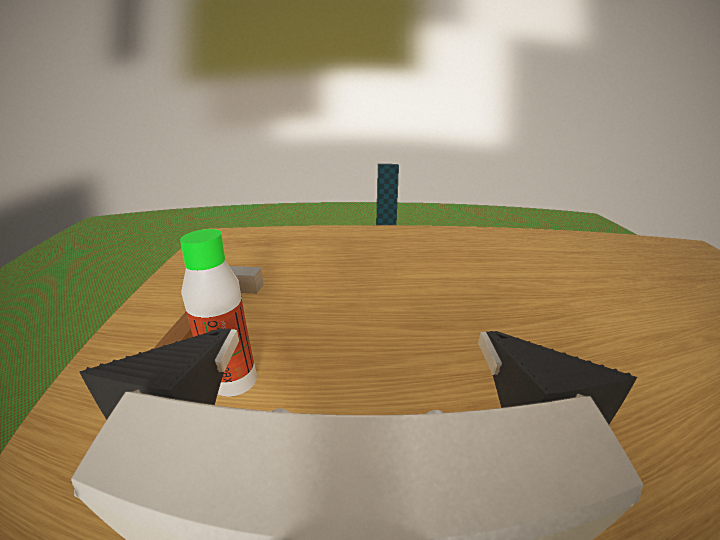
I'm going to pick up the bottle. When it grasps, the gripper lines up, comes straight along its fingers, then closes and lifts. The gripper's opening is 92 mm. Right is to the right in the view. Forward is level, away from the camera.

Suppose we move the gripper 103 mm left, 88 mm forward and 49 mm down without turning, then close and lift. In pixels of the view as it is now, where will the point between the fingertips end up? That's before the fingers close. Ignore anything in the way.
(212, 314)

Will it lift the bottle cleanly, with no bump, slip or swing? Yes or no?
Yes
